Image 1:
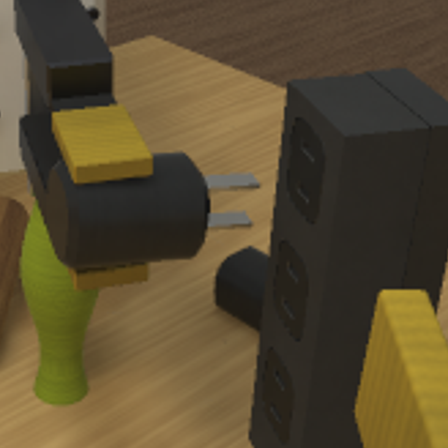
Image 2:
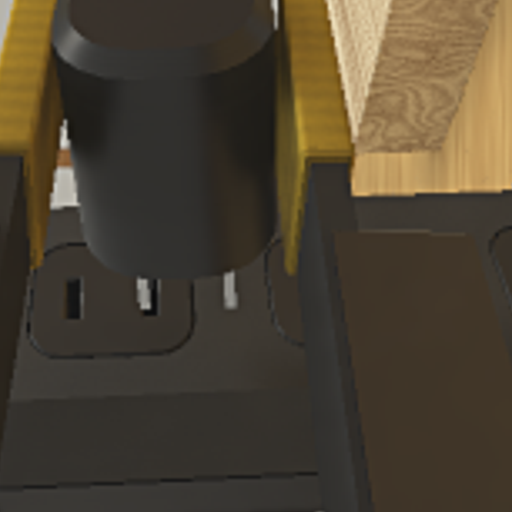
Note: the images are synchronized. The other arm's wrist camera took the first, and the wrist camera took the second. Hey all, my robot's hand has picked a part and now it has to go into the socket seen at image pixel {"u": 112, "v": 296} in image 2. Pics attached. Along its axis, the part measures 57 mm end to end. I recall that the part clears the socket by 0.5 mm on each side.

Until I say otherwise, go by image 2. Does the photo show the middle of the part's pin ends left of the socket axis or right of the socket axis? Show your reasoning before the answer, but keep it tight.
Tip at [188, 291], socket at [112, 296]
Gap along the axis ≈ 11.1 mm
Pushed straight in, it lands at [188, 336]
Its miss has a component of 74.8 px right
Scale that way ≈ 6.22 px/mm
Offset = 74.8 / 6.22 = 12.0 mm
Answer: right

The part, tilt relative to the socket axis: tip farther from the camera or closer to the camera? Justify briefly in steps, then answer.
If it were straight, the part would be seen about 36° from end-on
It's seen about 37° from end-on
Its back end leans 37 - 36 = 1° farther from the camera, so its tip points closer to the camera
Answer: closer

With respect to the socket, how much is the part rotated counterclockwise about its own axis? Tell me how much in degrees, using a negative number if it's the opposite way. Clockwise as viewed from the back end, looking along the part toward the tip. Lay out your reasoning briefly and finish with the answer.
Across its tip, its midline runs from [141, 293] to [234, 290]
Matched to the socket, that would run from [141, 295] to [234, 288]
So it's rolled about 3° clockwise
Answer: -3

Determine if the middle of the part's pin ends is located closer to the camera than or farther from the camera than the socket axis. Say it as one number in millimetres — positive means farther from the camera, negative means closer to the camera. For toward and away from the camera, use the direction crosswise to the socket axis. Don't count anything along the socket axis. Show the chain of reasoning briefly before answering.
Image 2: tip at [188, 291], socket at [112, 296]
Image 1: tip at [252, 200], socket at [305, 170]
Let g be the gap along the axis, d the offset away from image 2's camera, and s the offset to the right in image 2
s ≈ 12.0 mm
In image 2 it looks -0.5 mm out along the axis: 0.59 g + 0.81 d - 0.05 s = -0.5
In image 1 it looks 15.3 mm out along the axis: 0.91 g - 0.35 d + 0.2 s = 15.3
Solving: g = 11.1 mm, d = -8.0 mm
Answer: -8.0

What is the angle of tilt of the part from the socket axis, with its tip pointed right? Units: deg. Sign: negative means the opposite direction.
3

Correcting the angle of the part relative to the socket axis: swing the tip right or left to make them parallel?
left
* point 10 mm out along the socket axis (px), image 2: [109, 256]
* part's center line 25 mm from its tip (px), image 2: [177, 174]
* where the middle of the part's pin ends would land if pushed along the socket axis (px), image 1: [289, 195]

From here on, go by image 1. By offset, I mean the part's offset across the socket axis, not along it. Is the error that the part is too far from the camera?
Yes

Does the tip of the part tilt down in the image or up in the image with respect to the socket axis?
down

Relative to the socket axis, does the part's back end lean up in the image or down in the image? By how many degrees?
2° up
